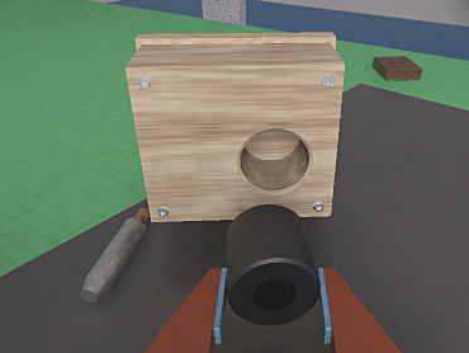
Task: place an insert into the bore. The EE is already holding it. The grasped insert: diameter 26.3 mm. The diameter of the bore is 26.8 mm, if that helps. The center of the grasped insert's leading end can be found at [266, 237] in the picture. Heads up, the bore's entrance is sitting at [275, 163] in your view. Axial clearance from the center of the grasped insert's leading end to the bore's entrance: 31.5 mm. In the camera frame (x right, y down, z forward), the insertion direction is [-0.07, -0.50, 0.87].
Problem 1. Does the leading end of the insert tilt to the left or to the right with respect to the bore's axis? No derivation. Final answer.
Left

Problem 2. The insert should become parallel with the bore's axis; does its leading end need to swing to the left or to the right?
Right

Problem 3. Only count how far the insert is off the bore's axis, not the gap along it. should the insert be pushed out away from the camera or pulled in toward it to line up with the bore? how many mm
pulled in toward the camera, 8.8 mm

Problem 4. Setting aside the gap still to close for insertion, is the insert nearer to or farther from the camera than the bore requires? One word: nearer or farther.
farther

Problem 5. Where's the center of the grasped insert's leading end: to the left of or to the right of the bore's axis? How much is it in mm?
Left, 5.8 mm

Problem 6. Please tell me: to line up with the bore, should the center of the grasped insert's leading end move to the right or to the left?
Right
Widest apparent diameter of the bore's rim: 70 px
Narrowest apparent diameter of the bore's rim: 60 px
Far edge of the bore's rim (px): [277, 192]
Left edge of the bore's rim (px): [240, 167]
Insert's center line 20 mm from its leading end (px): [273, 282]
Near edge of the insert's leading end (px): [262, 204]
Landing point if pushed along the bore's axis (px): [262, 184]
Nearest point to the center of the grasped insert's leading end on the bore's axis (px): [282, 213]
